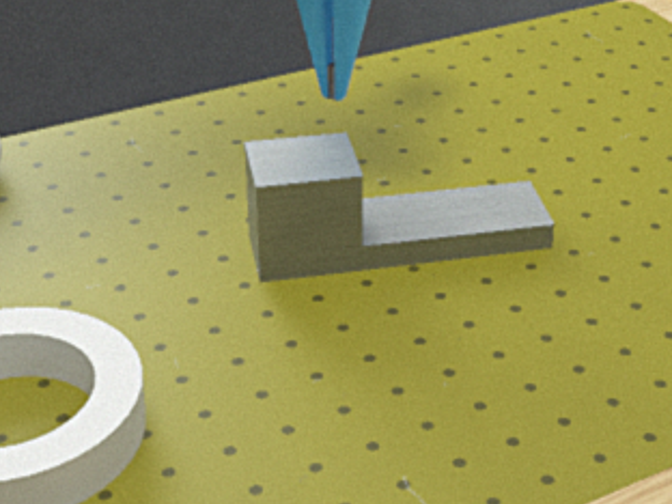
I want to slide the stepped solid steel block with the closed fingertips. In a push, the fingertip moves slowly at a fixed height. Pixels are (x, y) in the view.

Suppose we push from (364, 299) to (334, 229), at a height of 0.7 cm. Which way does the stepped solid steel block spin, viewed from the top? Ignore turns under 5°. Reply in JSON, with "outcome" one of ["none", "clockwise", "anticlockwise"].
{"outcome": "clockwise"}
